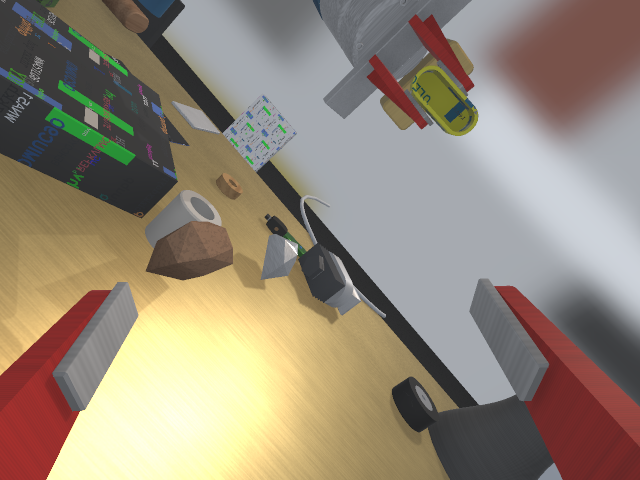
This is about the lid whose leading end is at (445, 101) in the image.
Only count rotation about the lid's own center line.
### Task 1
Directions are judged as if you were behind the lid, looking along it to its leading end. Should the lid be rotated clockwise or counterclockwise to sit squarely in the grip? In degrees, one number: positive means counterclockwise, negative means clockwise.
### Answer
4
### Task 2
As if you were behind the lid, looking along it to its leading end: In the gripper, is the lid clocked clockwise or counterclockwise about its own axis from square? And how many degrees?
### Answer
clockwise, 4°
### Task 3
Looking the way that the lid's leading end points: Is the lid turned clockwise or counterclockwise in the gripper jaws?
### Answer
clockwise
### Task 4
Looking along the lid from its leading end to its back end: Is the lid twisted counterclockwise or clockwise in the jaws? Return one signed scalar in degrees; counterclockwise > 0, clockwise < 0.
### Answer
4
